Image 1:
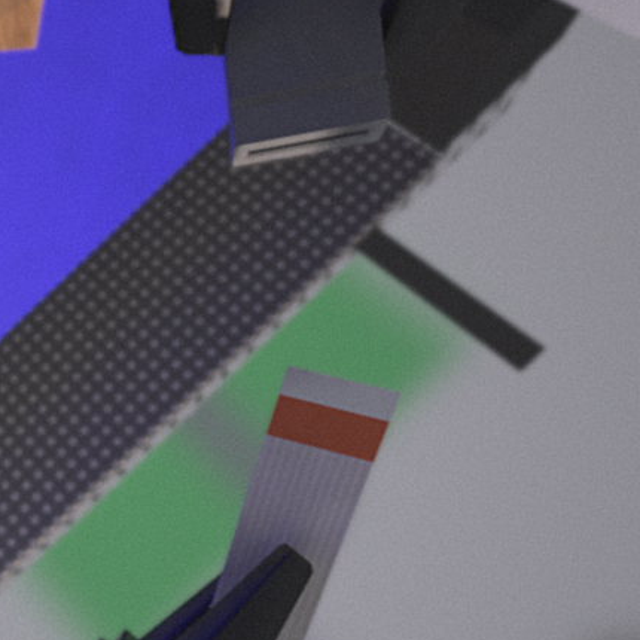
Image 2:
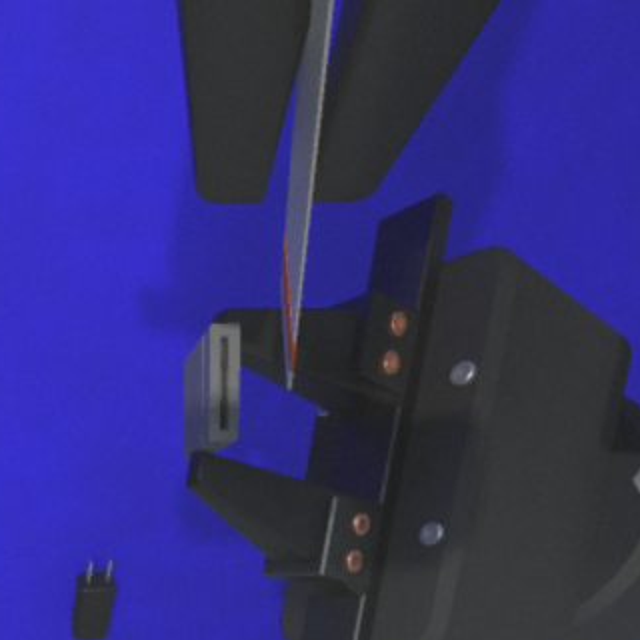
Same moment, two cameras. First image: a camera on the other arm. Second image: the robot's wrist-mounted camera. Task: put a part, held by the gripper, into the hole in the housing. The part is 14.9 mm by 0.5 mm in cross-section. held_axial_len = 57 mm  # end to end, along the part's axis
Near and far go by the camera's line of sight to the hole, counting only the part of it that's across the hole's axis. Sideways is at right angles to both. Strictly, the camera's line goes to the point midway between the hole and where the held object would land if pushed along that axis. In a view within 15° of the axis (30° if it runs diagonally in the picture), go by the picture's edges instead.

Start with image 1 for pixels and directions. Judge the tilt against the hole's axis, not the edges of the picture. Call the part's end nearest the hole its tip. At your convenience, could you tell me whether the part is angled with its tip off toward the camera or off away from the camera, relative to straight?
Toward

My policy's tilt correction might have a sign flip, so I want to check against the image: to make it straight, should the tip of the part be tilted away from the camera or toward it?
The tip should be tilted away from the camera.

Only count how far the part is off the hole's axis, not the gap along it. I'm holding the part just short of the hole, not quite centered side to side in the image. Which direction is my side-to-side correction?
Leftward.

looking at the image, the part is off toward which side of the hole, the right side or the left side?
the right side

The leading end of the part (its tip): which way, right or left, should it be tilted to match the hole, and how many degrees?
Left, 23°

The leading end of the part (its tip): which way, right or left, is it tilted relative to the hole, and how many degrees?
Right, 23°

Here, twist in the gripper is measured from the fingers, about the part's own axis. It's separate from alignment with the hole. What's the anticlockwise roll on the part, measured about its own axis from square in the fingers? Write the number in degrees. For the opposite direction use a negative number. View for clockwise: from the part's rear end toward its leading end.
1
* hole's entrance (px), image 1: [307, 143]
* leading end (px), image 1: [343, 378]
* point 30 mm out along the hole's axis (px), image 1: [328, 361]
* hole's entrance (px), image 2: [224, 383]
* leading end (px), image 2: [285, 339]
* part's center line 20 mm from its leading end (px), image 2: [295, 225]
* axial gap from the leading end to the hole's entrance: 32.5 mm
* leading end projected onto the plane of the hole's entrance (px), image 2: [224, 393]
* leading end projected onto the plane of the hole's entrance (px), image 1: [320, 141]
